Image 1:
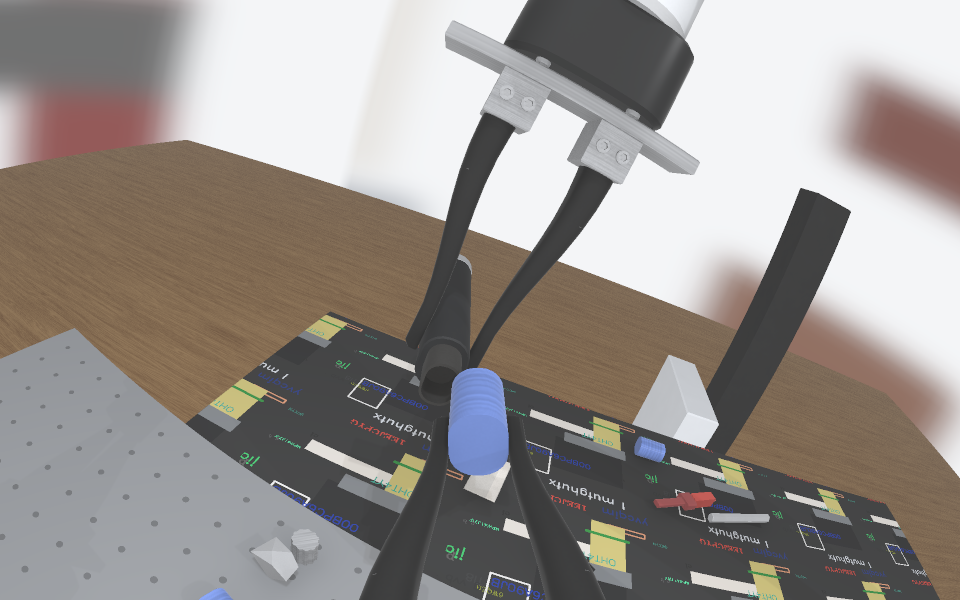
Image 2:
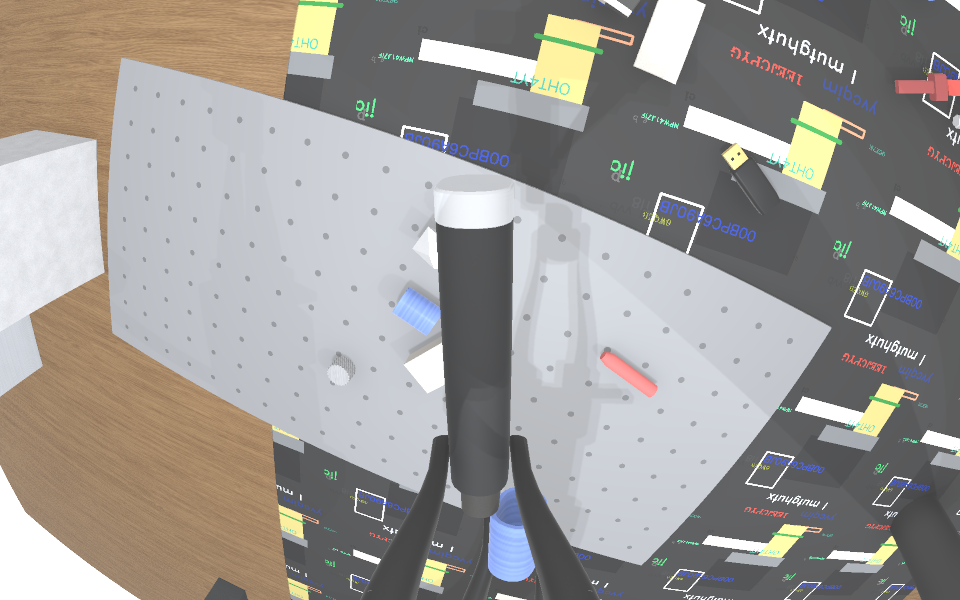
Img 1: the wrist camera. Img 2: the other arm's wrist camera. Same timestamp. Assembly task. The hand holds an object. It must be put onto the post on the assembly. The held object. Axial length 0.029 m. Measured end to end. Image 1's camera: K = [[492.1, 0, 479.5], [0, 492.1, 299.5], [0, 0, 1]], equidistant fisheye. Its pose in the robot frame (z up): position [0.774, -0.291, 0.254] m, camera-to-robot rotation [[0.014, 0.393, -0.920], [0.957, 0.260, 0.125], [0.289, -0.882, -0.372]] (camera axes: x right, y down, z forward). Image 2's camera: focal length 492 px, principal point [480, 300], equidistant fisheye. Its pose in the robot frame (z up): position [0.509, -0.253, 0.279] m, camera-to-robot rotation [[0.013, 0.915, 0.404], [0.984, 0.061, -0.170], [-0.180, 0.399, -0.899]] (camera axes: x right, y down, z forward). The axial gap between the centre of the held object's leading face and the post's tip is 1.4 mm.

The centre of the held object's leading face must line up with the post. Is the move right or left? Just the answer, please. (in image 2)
left

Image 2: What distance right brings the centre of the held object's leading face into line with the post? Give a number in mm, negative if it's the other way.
-13.0

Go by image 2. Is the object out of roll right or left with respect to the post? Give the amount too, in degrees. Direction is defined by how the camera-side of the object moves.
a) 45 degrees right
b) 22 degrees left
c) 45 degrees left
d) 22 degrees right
b

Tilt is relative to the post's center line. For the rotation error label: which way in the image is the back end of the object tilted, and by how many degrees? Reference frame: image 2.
Left, 2°

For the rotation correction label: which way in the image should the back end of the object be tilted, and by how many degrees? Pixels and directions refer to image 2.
Right, 2°

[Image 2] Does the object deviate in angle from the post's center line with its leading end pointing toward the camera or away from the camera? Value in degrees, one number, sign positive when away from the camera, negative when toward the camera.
5

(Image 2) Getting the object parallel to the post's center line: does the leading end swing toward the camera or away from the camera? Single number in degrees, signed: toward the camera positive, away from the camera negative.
5

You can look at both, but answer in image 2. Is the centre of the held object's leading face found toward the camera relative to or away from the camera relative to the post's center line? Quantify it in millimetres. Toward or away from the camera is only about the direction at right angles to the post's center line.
toward, 2.2 mm

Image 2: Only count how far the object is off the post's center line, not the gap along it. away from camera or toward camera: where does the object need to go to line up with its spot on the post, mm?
away from camera, 2.2 mm
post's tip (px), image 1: [439, 385]
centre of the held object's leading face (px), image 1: [477, 396]
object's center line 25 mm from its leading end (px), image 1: [478, 438]
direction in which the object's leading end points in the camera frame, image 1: [-0.01, -0.32, 0.95]
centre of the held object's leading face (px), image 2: [519, 506]
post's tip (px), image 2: [481, 499]
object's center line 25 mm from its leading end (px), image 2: [514, 553]
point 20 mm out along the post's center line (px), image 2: [481, 534]
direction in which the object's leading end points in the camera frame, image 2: [0.02, -0.94, -0.34]
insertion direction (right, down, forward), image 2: [-0.02, -0.91, -0.42]
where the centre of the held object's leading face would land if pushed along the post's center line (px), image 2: [519, 504]
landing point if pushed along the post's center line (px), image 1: [477, 393]
